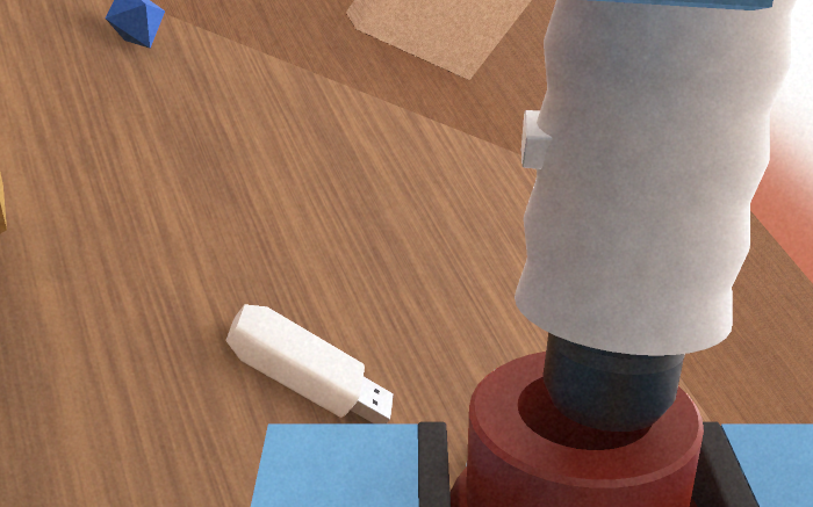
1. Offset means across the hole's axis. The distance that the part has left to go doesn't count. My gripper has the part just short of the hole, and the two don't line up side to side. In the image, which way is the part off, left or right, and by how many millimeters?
Right, 1.5 mm
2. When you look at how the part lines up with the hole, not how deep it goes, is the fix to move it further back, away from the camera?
Yes
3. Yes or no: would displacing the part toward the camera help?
No
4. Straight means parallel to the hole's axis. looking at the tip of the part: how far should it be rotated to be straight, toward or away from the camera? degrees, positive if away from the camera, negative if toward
+5°
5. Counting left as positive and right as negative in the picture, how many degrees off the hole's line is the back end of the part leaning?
-2°
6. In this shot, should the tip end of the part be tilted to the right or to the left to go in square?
It should be tilted to the right.
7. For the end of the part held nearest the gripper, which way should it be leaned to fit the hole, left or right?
left
